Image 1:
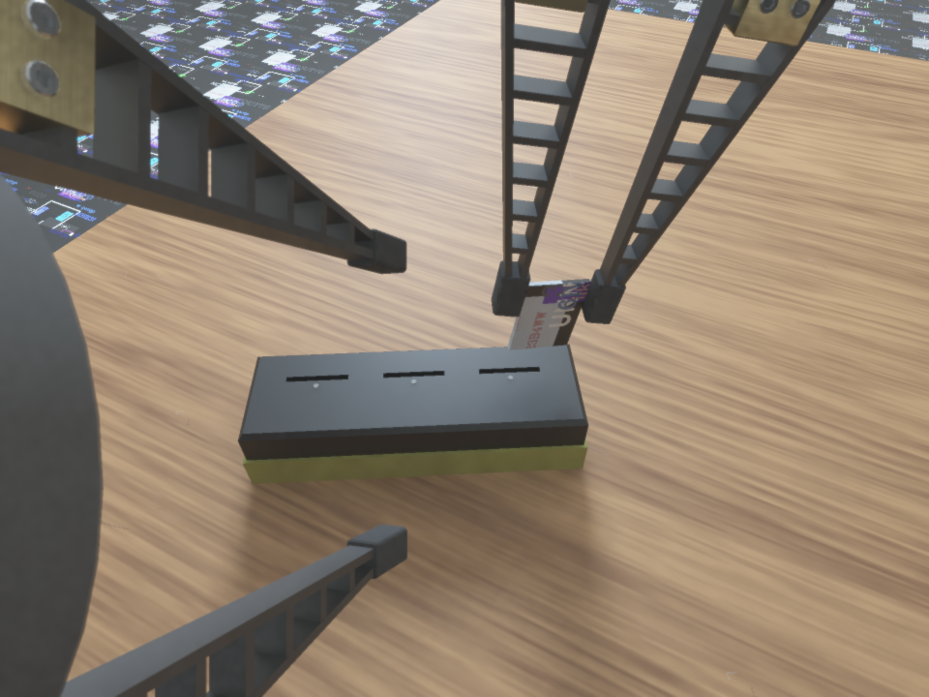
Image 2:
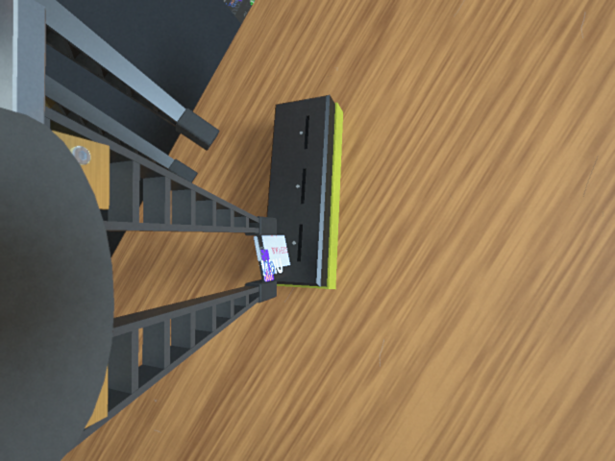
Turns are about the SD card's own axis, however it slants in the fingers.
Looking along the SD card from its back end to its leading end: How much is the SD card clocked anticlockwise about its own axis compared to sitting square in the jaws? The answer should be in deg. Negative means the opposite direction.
12
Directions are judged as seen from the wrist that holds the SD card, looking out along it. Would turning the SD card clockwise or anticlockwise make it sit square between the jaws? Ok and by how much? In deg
12° clockwise
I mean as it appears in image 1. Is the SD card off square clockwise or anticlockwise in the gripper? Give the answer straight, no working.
Anticlockwise
